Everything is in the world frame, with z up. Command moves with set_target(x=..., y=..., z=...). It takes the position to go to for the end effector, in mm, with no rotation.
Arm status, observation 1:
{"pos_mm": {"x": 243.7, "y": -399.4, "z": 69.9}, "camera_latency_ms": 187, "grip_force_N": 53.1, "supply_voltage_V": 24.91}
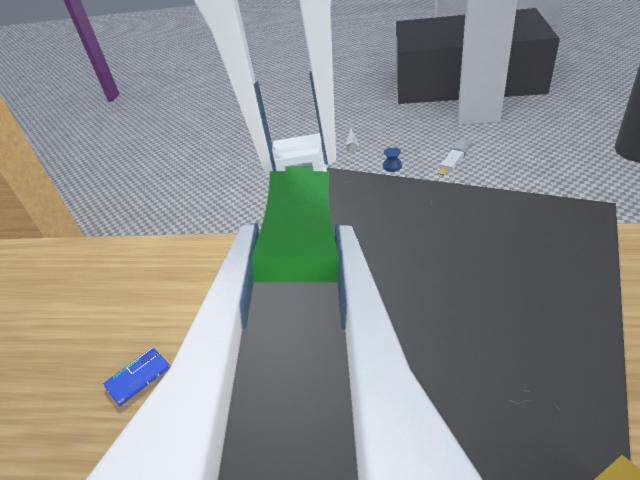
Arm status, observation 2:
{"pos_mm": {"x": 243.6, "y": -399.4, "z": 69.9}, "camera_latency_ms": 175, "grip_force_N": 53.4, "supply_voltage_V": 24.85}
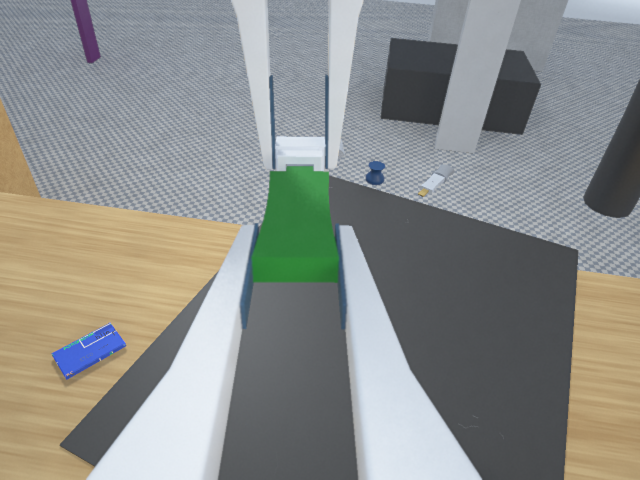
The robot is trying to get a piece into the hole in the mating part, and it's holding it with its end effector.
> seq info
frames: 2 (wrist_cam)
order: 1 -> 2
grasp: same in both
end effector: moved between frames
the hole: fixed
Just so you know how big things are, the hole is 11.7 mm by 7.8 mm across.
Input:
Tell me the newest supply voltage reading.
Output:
24.85 V

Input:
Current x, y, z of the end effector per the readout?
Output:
{"x": 243.6, "y": -399.4, "z": 69.9}

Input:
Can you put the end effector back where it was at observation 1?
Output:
set_target(x=243.7, y=-399.4, z=69.9)
